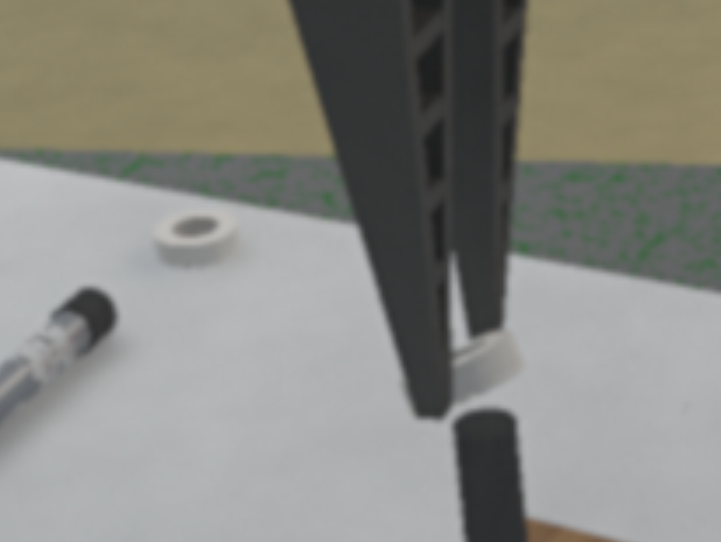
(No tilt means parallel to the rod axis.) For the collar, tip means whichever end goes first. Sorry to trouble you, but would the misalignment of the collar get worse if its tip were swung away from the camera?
No
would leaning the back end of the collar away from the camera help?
no
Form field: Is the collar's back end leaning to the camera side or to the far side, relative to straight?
The back end leans 19° to the far side.
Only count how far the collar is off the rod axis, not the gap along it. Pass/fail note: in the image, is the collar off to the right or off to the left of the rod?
Off to the left
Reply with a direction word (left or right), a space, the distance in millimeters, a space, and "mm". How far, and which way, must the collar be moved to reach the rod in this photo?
right 1.9 mm
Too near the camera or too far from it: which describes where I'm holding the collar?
Too near the camera.
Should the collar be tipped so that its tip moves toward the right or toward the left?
Its tip should move toward the left.
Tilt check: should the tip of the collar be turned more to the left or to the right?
left
